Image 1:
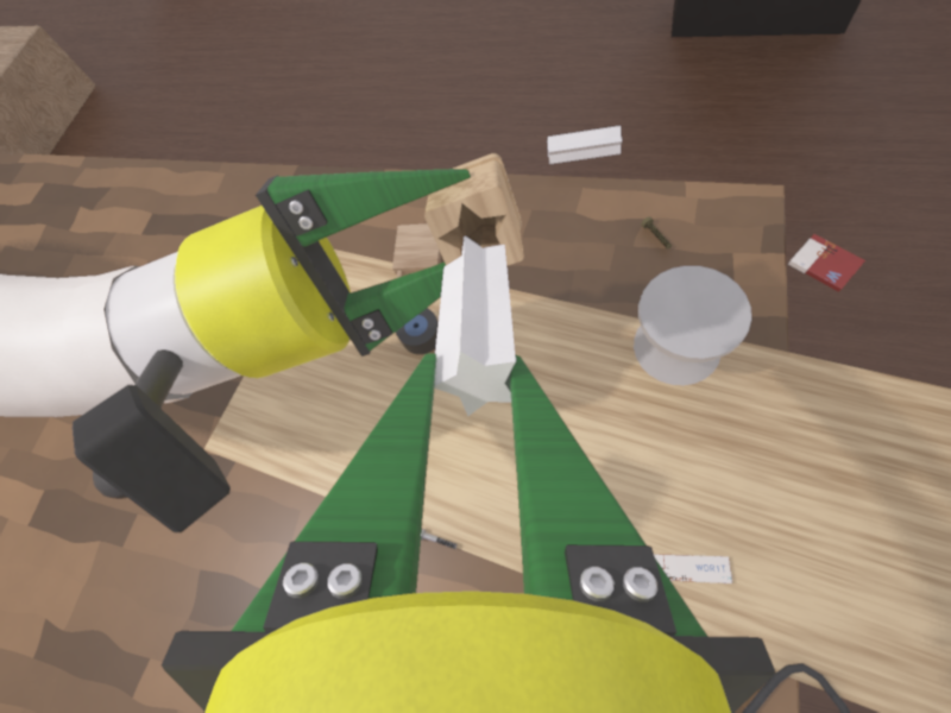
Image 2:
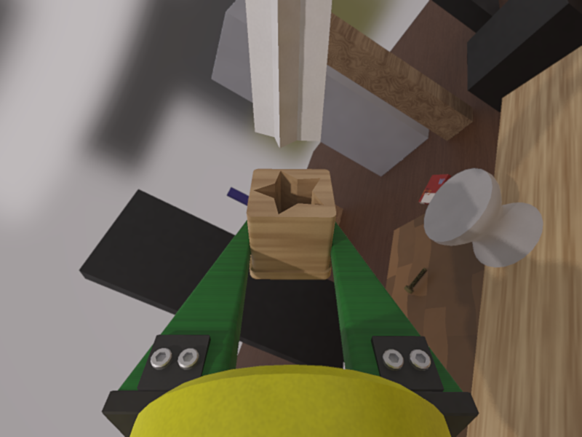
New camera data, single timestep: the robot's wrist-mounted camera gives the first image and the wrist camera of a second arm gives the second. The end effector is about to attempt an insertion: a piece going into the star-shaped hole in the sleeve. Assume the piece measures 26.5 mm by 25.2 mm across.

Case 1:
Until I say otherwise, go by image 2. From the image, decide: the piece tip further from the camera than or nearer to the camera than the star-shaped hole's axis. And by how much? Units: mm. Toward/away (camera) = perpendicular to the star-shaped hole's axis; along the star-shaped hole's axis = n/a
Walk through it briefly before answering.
Image 2: tip at (290, 131), star-shaped hole at (291, 190)
Image 1: tip at (478, 264), star-shaped hole at (475, 237)
Let g be the gap along the axis, d the offset away from image 2's camera, and s the offset to the right in image 2
s ≈ -0.8 mm
In image 2 it looks 23.5 mm out along the axis: 0.8 g + 0.6 d = 23.5
In image 1 it looks 1.1 mm across the axis (right is positive): 0.94 d + 0.35 s = 1.1
Solving: g = 28.3 mm, d = 1.5 mm
Answer: further, 1.5 mm
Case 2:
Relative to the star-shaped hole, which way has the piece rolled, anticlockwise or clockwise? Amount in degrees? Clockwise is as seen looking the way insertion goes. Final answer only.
anticlockwise, 2 deg
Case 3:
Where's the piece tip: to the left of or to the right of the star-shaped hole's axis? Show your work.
Tip at (290, 131), star-shaped hole at (291, 190)
Gap along the axis ≈ 28.3 mm
Pushed straight in, it lands at (289, 188)
Its miss has a component of 1.8 px to the left
Scale that way ≈ 2.18 px/mm
Offset = 1.8 / 2.18 = 0.8 mm
Answer: left
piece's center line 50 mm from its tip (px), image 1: (478, 337)
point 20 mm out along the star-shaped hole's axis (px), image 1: (475, 258)
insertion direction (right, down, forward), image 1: [0.00, -0.63, 0.78]
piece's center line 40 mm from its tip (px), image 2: (291, 12)
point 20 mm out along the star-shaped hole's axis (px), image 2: (291, 151)
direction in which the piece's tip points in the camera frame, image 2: [-0.01, 0.74, 0.67]
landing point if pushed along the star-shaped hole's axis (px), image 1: (477, 234)
